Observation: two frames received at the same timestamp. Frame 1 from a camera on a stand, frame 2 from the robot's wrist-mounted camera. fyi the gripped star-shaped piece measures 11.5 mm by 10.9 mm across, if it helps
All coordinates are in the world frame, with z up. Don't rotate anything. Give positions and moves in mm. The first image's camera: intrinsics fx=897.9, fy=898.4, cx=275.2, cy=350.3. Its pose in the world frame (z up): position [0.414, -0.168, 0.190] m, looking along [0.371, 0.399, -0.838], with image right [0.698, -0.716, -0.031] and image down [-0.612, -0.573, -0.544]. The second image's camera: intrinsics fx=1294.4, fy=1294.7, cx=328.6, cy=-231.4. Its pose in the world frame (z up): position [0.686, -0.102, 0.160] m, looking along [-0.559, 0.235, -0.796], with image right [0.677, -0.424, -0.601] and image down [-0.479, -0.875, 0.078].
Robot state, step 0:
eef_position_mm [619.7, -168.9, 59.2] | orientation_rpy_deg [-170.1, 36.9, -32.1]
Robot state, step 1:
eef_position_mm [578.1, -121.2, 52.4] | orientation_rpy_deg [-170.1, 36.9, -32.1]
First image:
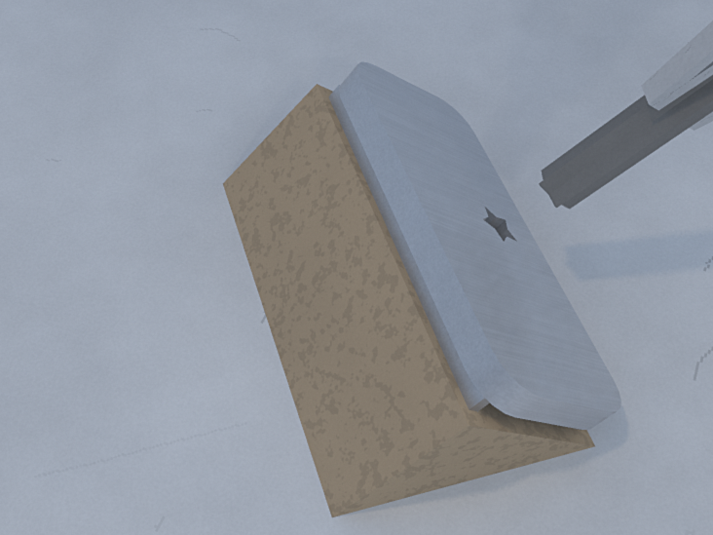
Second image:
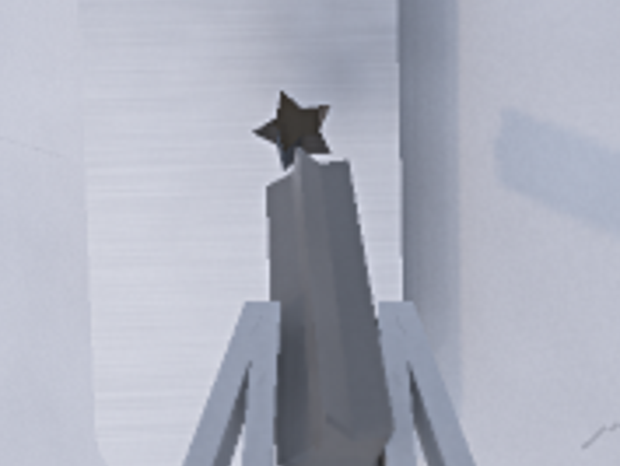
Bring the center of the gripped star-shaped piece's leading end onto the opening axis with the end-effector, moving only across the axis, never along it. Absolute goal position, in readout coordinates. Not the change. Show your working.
Now at [578.1, -121.2, 52.4]
Move by [-0.4, 2.3, 1.2]
x: 578.1 - 0.4 = 577.7
y: -121.2 + 2.3 = -118.9
z: 52.4 + 1.2 = 53.6
=> [577.7, -118.9, 53.6]
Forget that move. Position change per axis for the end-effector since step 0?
[-41.6, 47.7, -6.8]
